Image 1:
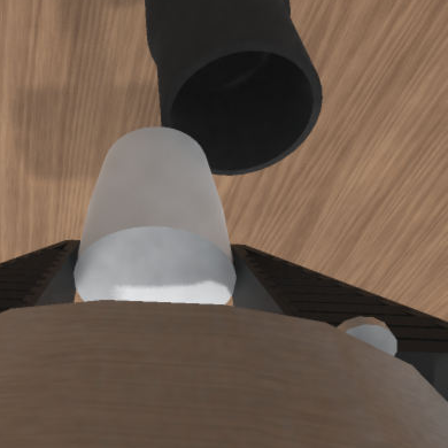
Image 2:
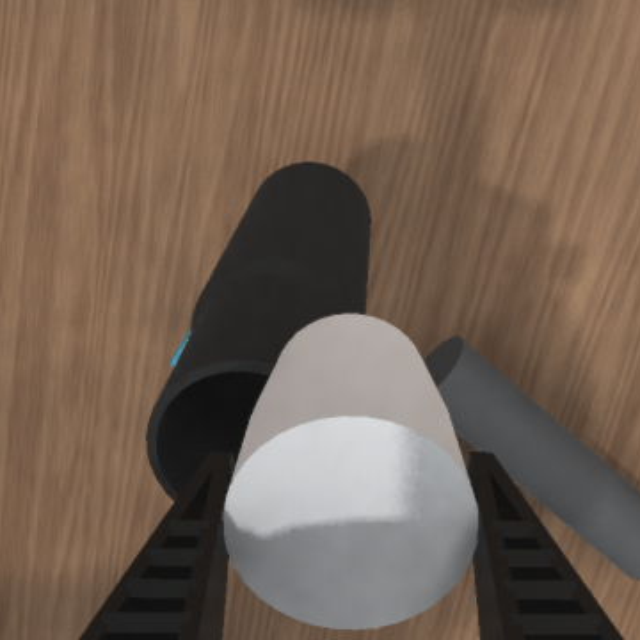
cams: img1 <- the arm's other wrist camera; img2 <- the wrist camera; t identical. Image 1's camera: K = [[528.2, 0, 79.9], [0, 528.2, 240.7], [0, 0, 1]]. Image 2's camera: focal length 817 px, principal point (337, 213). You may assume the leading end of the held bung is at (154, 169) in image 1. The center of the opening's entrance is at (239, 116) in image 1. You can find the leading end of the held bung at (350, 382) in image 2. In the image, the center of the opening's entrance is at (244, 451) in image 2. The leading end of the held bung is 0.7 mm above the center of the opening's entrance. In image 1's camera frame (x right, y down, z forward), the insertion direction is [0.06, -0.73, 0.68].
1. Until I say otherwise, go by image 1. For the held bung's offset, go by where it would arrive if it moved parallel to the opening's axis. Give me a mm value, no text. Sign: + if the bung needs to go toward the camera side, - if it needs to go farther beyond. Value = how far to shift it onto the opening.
9.5

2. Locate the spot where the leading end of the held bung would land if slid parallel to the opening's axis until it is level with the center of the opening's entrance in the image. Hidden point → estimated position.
(154, 167)

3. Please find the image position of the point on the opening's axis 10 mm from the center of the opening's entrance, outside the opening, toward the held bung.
(247, 145)

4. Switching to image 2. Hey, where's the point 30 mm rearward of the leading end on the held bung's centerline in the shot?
(350, 511)

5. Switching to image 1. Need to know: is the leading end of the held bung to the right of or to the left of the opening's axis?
Left

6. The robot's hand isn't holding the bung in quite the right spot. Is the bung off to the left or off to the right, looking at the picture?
It's off to the left.

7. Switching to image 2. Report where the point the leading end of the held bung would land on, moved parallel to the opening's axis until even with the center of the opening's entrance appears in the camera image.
(350, 380)

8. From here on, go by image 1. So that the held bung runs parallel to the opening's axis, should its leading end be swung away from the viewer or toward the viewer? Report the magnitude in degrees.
Toward, 1°

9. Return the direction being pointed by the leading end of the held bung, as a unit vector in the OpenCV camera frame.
[0.11, -0.72, 0.68]

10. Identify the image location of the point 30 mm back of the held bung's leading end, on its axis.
(153, 270)
